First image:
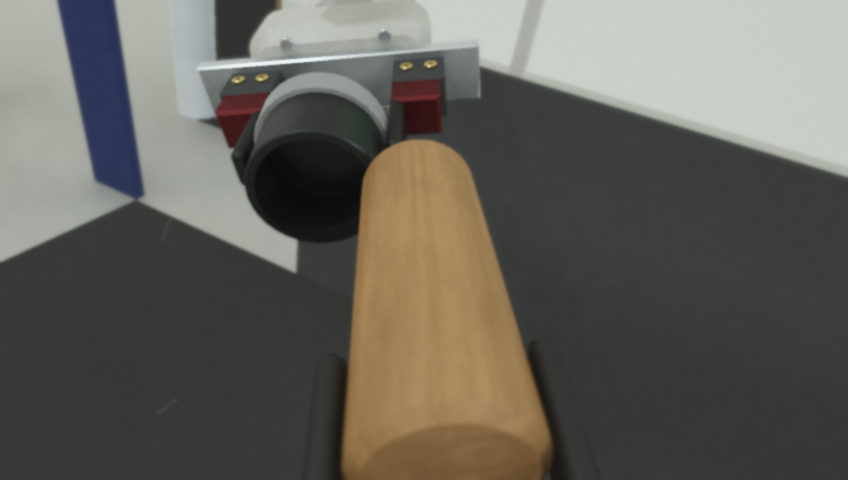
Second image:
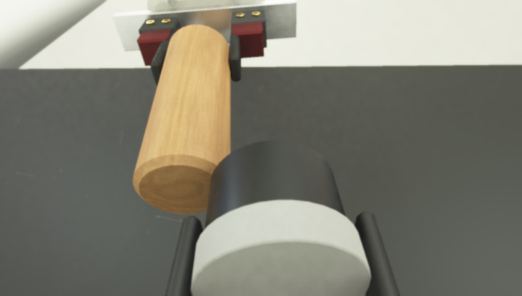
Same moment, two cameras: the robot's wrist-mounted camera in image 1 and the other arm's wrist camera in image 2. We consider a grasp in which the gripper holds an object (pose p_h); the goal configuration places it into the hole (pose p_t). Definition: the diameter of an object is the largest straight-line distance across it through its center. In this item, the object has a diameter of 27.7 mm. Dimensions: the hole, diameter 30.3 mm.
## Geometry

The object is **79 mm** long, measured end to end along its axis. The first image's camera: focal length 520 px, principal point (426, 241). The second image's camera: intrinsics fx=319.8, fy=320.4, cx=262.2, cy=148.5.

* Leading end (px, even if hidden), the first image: (417, 187)
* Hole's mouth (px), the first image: (315, 192)
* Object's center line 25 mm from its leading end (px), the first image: (423, 243)
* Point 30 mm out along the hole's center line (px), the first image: (300, 274)
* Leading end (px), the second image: (181, 191)
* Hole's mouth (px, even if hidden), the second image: (271, 187)
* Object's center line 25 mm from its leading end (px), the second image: (189, 132)
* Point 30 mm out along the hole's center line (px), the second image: (266, 125)
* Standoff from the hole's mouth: 1 mm
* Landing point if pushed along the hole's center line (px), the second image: (181, 195)
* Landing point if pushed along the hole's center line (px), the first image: (417, 184)
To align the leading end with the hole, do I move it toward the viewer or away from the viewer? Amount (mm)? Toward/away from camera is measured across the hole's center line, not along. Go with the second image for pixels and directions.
5 mm toward
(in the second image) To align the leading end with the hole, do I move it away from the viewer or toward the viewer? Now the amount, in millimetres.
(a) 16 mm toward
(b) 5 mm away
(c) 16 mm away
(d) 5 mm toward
d
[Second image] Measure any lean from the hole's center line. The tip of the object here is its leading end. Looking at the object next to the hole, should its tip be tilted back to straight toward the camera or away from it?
Its tip should be tilted back toward the camera.
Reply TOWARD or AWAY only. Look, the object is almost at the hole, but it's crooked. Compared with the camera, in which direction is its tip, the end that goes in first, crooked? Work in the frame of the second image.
AWAY
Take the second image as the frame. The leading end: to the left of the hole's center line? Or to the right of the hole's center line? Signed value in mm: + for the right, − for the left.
-26
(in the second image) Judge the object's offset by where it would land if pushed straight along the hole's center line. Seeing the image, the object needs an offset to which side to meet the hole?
The right
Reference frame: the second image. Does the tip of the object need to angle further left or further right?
Further left
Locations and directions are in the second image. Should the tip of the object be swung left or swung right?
It should be swung left.
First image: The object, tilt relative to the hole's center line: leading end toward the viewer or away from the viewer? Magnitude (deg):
6 degrees away
